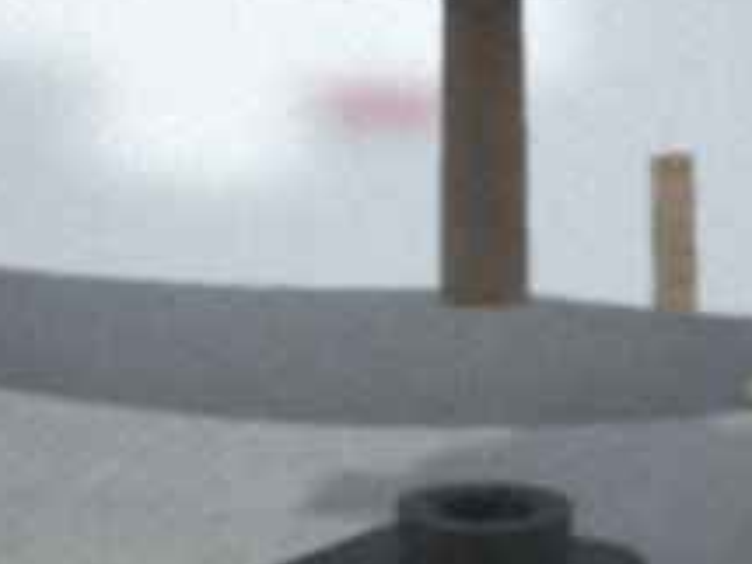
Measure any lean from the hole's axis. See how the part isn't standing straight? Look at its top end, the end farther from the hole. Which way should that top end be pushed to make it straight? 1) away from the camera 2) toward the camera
2
